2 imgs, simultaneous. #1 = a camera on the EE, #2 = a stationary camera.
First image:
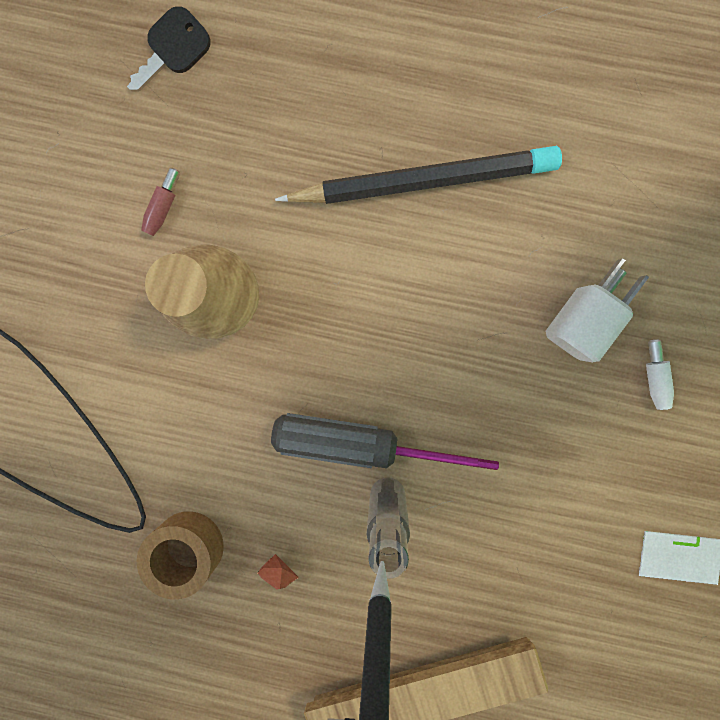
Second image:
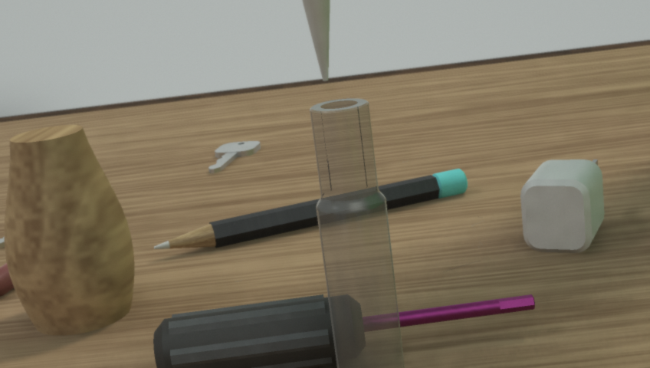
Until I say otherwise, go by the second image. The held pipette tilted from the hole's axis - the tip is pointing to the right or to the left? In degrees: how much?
0.5° left
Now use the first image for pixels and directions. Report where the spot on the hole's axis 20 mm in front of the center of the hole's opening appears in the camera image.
[388, 585]
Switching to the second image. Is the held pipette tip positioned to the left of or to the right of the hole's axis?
Left
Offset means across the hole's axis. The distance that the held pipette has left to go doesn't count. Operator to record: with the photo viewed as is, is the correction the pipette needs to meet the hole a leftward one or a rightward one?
Rightward
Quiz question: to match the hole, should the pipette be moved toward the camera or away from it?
Toward it
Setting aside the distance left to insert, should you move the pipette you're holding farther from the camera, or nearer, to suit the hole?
Nearer
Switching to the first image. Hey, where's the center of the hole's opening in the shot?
[388, 559]
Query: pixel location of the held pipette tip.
[382, 562]
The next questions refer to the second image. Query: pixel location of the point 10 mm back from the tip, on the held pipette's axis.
[320, 40]
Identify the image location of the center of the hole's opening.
[338, 104]
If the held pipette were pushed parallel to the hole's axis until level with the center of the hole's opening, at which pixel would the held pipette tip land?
[328, 105]
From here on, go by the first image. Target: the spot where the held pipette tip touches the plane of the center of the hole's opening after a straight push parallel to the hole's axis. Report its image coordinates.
[382, 555]
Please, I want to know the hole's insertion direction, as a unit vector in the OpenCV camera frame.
[0.04, -0.05, 1.00]
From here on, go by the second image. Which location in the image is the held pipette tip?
[325, 79]
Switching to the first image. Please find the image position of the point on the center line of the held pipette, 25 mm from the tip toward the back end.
[379, 612]
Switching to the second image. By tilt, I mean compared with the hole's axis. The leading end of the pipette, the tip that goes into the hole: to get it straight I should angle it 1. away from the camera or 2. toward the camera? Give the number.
2
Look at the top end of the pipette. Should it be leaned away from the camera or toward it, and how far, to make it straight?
Away from the camera, 11.3 degrees
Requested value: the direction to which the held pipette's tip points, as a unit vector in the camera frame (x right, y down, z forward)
[0.11, 0.89, 0.45]
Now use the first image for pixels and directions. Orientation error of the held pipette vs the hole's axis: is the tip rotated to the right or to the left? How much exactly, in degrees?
1.5° right
